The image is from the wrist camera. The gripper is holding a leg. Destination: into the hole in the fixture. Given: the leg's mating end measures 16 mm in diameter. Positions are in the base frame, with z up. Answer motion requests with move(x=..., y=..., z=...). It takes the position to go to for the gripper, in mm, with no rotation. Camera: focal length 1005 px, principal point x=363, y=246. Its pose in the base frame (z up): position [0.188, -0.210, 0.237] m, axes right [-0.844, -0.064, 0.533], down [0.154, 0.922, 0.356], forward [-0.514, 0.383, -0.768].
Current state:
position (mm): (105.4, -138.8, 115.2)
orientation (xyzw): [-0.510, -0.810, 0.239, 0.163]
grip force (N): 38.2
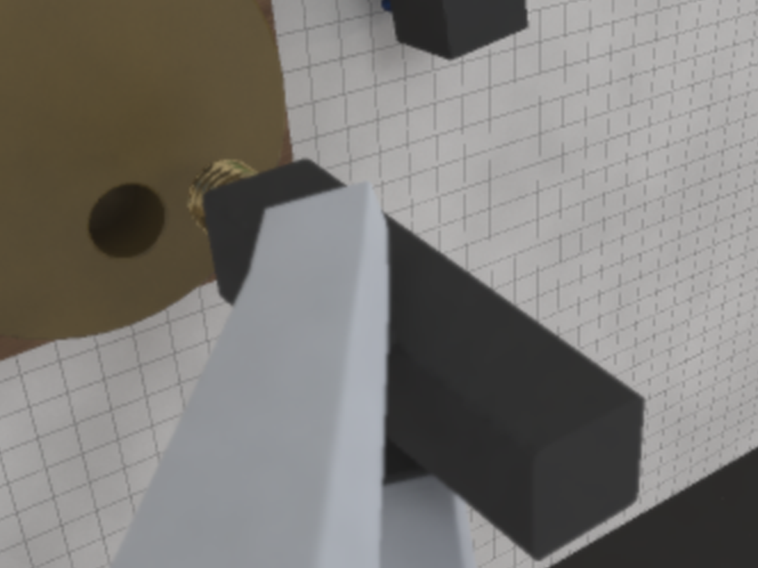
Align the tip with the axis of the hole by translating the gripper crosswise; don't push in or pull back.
move(x=118.4, y=-127.8, z=115.2)
